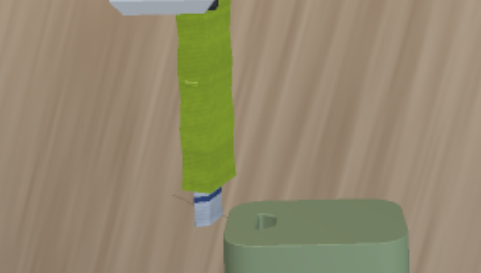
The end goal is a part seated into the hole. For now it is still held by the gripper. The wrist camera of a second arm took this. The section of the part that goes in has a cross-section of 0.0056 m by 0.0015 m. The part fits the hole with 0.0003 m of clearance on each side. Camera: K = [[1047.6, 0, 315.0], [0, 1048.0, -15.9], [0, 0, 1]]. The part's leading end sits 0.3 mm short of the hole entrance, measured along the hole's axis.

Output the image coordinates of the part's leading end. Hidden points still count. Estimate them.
[210, 219]
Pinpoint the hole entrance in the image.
[266, 220]
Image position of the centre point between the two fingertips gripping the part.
[174, 6]
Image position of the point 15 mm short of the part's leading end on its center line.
[206, 100]
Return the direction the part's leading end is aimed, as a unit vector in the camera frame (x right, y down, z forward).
[0.02, 0.99, 0.15]
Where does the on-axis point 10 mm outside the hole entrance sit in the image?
[264, 140]
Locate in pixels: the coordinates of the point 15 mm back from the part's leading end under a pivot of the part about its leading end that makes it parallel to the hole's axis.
[207, 98]
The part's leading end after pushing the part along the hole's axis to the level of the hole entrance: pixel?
[210, 222]
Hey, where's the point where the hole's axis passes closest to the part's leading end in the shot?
[266, 218]
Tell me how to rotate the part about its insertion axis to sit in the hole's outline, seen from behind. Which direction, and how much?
Counterclockwise, 22 degrees
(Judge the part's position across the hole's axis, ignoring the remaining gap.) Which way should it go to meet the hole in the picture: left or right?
Right
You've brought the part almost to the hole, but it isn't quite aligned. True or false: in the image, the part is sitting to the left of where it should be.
True
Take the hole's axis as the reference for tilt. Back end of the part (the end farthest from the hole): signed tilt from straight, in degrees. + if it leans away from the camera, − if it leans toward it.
-4°
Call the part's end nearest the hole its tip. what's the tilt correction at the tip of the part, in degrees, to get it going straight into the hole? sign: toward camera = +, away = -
+4°
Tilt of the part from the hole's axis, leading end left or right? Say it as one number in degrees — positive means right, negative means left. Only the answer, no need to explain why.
0
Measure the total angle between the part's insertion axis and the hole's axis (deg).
4
